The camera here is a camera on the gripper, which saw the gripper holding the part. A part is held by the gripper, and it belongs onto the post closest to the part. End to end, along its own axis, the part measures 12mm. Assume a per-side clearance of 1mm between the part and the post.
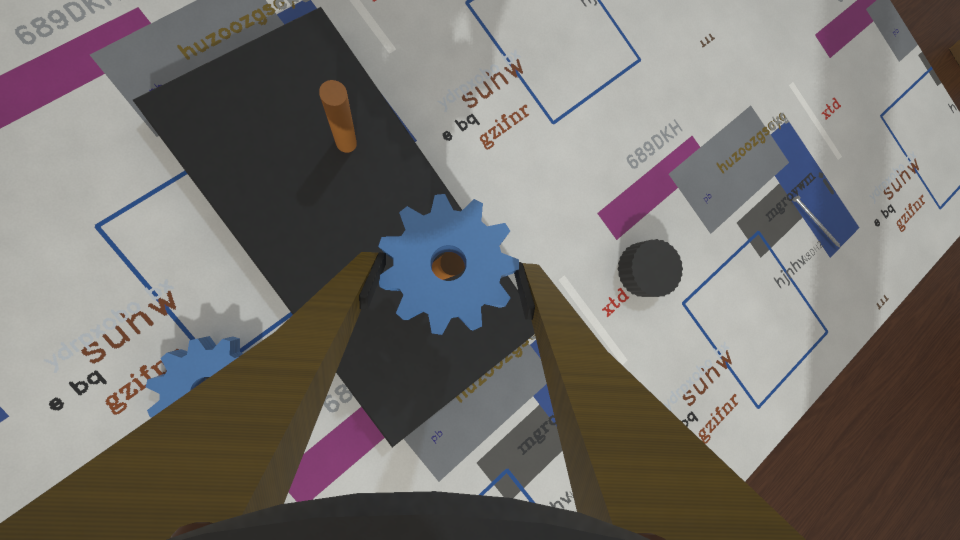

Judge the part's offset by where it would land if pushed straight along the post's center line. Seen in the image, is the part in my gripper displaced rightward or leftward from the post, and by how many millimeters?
Leftward, 2.8 mm
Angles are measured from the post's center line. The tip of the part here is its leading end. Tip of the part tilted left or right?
Right
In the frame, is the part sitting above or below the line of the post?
Below
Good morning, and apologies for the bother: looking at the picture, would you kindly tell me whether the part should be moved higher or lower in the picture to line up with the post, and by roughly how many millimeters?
Higher, by 2.5 mm
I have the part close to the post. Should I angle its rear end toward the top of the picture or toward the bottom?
Bottom
